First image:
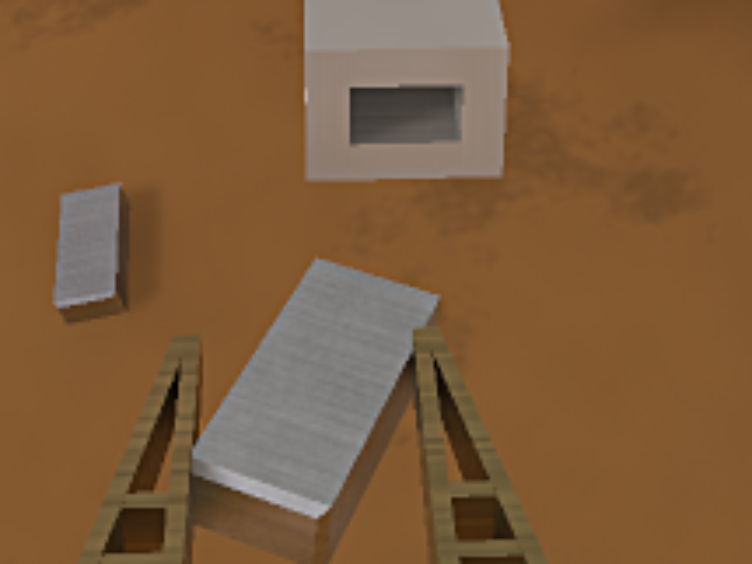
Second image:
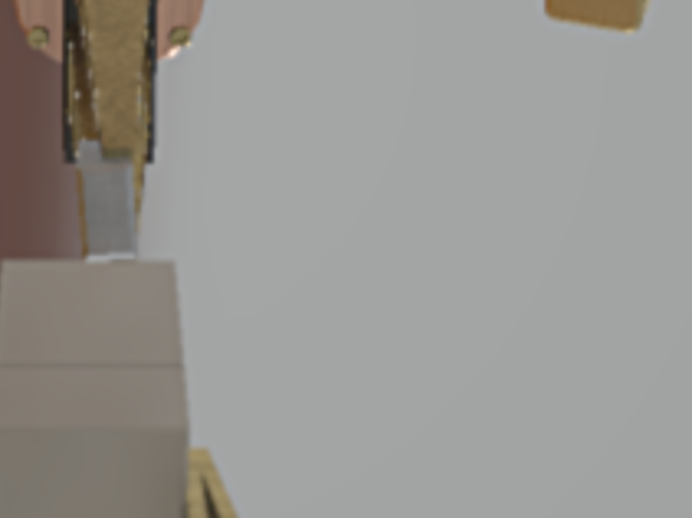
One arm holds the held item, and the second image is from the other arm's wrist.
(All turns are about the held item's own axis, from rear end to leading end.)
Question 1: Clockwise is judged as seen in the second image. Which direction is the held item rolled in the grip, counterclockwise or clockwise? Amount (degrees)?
counterclockwise, 4.4 degrees

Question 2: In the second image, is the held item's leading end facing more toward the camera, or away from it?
toward

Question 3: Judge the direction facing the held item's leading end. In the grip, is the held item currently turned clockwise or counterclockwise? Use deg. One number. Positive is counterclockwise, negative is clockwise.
+4.4

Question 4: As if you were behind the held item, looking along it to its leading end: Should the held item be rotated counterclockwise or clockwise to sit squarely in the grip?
counterclockwise

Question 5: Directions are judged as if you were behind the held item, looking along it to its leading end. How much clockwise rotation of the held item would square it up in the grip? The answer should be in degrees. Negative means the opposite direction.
-4.4

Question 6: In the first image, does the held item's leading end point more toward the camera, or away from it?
away
